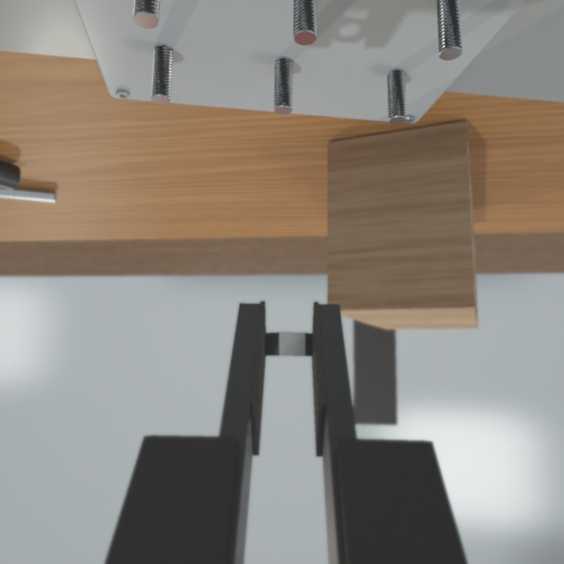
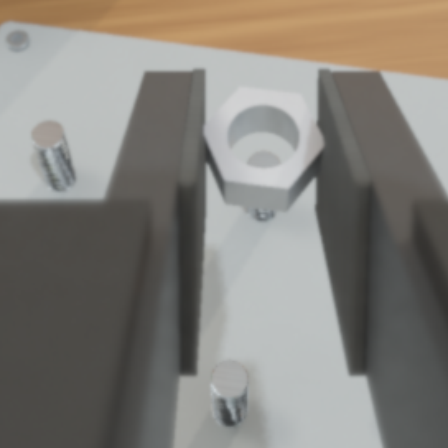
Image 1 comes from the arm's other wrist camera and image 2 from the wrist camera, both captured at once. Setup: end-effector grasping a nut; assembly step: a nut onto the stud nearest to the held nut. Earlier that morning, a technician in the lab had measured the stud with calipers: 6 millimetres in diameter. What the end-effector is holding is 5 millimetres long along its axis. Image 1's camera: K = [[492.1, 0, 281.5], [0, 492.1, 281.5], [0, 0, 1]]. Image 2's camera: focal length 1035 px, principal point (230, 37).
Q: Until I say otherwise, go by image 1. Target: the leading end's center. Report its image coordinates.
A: (288, 332)
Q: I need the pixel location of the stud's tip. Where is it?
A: (305, 38)
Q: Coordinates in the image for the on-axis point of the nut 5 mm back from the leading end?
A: (288, 355)
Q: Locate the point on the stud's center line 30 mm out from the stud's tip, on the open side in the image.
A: (304, 154)
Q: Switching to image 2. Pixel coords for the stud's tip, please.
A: (229, 378)
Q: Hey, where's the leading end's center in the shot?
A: (262, 162)
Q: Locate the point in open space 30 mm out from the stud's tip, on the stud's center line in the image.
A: (229, 308)
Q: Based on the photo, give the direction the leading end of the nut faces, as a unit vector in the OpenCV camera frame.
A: [0.01, 0.57, 0.82]
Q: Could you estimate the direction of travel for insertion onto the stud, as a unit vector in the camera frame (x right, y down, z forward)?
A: [0.00, 0.57, 0.82]
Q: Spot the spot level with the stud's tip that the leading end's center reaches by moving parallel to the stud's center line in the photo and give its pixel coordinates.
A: (250, 389)
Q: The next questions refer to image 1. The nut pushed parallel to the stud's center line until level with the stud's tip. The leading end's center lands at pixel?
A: (292, 34)
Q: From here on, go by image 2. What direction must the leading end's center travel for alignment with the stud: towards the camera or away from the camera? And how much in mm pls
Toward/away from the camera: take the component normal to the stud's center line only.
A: 1.4 mm away
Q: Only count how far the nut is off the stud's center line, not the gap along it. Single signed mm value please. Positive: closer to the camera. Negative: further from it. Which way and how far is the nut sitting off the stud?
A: 1.4
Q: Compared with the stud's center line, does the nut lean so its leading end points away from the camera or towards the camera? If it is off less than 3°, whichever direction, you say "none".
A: none
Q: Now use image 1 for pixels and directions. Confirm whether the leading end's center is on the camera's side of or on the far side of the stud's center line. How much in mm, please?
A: 1.6 mm to the camera's side
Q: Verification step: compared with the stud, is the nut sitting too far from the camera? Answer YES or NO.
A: NO
